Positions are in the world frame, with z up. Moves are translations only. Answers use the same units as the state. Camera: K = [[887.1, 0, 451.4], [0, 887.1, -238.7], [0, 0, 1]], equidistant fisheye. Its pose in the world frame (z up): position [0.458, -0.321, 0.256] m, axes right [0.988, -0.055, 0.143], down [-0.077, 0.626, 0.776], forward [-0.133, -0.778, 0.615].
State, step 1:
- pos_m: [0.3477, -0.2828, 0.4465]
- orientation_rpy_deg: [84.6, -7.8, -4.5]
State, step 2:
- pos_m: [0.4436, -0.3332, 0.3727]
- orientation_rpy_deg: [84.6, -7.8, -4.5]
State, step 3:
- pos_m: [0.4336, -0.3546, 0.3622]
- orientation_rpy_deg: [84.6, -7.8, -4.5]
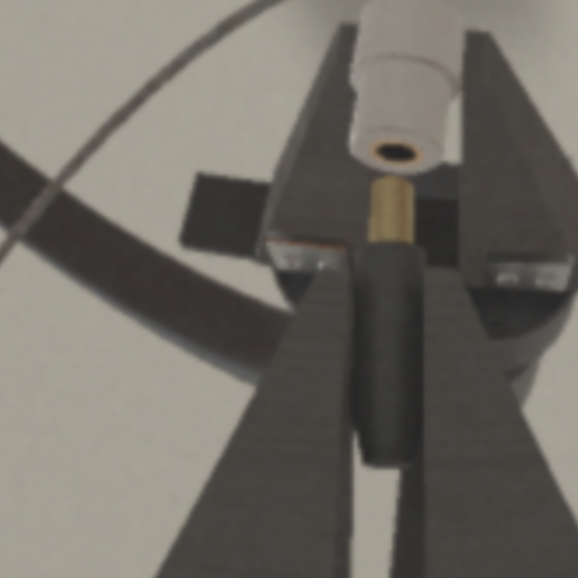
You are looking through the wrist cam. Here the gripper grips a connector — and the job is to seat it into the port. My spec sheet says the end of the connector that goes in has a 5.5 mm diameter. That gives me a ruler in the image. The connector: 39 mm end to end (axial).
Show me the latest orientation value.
[84.6, -7.8, -4.5]

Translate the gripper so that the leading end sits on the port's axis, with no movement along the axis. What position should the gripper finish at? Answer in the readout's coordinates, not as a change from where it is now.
[0.4322, -0.3543, 0.3676]
